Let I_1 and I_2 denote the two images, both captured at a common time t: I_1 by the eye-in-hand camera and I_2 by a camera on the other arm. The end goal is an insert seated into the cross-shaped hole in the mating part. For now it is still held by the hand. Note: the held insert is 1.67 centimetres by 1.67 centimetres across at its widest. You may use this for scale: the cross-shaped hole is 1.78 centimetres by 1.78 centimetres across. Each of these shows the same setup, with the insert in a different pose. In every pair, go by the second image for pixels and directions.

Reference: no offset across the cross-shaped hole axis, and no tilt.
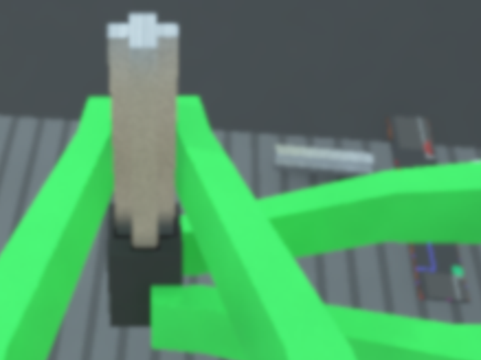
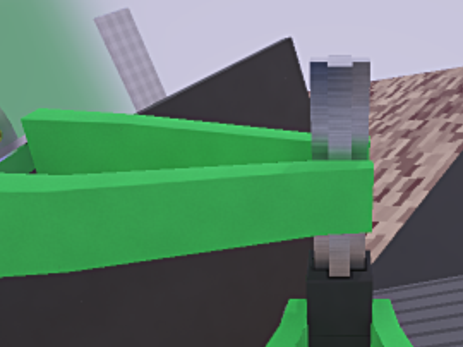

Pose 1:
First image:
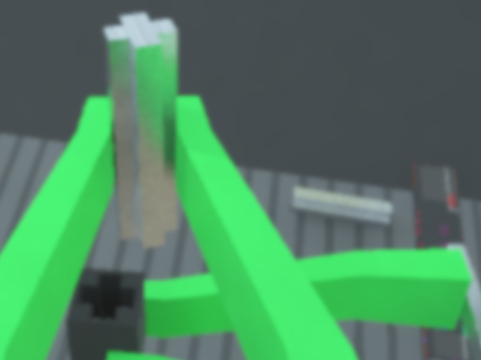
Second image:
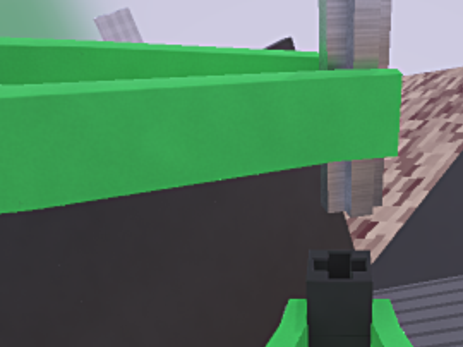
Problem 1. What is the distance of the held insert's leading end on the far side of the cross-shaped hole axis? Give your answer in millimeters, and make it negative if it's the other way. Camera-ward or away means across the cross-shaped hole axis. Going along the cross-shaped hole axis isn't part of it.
-12.4
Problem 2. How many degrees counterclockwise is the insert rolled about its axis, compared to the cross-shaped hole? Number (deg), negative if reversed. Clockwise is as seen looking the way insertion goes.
19
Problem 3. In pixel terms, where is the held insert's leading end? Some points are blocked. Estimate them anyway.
[351, 205]
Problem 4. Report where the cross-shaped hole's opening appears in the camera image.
[339, 264]

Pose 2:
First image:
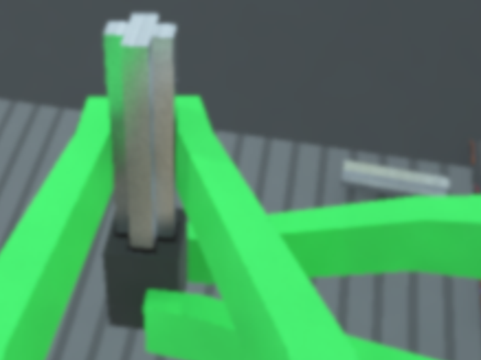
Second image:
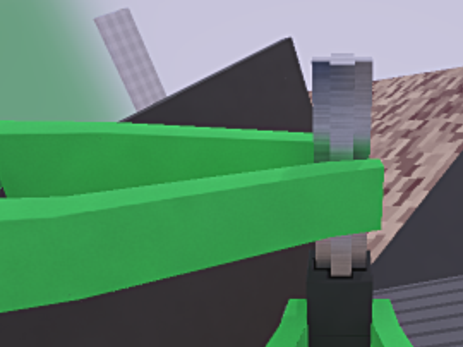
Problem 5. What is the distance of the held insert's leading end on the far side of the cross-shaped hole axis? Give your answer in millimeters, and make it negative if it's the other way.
0.0
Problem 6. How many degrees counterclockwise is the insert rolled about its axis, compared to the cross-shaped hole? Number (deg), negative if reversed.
0
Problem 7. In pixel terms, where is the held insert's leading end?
[341, 262]
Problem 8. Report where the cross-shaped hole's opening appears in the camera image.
[339, 264]

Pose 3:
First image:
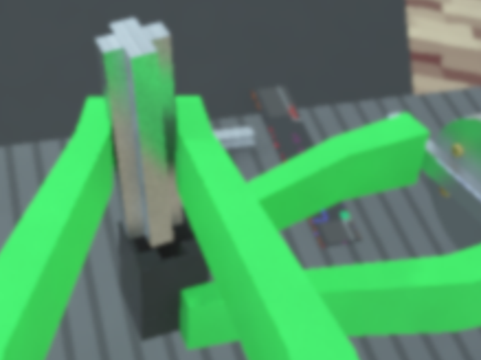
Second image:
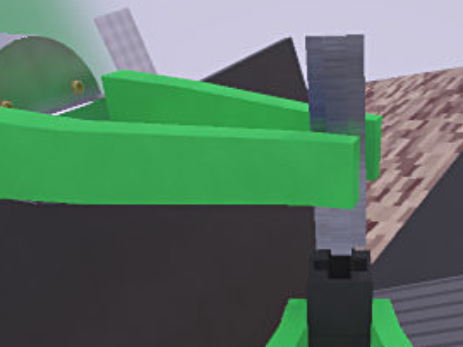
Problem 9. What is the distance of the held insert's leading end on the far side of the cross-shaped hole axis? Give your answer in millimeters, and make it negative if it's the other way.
3.3
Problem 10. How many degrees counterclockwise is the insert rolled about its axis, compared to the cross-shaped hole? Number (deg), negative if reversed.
0
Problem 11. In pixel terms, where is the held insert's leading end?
[341, 245]
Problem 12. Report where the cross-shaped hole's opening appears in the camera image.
[339, 264]
